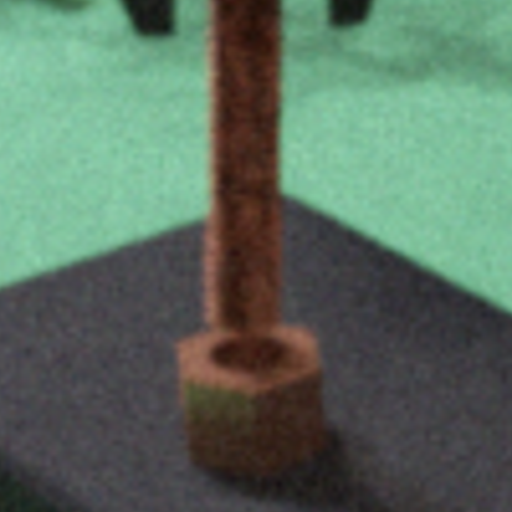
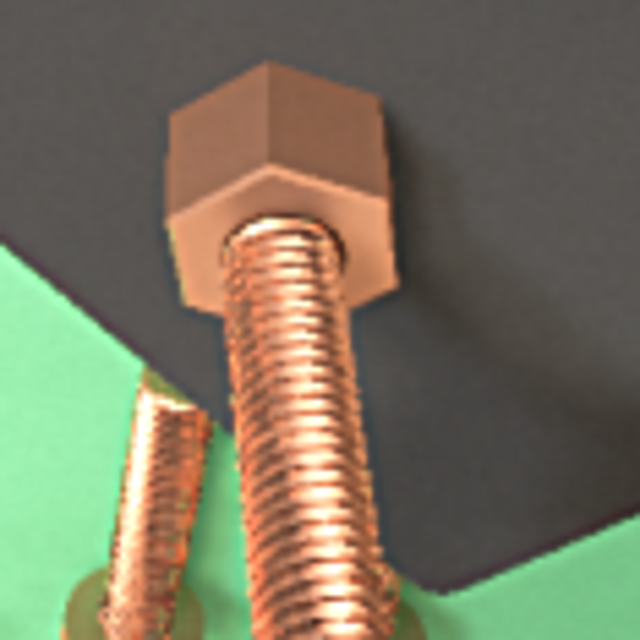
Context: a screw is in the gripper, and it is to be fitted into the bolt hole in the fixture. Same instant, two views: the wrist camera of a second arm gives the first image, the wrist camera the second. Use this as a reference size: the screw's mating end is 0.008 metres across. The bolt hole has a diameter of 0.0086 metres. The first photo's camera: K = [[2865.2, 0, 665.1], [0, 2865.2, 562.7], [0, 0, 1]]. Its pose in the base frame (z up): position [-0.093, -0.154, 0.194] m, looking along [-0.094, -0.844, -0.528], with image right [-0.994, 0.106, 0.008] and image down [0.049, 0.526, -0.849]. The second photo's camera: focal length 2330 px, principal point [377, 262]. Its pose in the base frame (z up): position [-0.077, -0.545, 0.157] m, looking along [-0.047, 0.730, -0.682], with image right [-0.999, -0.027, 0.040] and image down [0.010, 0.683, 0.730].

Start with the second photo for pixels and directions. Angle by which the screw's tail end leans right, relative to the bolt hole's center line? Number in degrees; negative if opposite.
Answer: 4
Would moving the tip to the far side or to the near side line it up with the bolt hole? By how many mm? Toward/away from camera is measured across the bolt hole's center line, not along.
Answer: Far side, 2.7 mm
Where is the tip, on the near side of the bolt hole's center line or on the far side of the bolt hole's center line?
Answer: Near side
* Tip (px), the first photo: [244, 321]
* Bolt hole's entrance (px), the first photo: [248, 353]
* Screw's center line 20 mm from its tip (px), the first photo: [245, 150]
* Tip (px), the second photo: [279, 256]
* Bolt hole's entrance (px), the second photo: [283, 257]
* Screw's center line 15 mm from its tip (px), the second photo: [299, 434]
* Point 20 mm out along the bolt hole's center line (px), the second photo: [287, 494]
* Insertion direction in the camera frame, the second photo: [-0.04, -0.73, 0.68]
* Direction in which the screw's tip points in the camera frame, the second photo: [-0.11, -0.73, 0.67]
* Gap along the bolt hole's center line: 2.4 mm
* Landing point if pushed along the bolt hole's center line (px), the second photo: [278, 229]
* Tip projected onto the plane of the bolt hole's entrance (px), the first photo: [246, 341]
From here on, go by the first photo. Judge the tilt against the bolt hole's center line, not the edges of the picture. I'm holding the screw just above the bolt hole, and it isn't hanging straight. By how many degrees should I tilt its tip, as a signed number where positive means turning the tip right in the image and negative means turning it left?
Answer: 4°
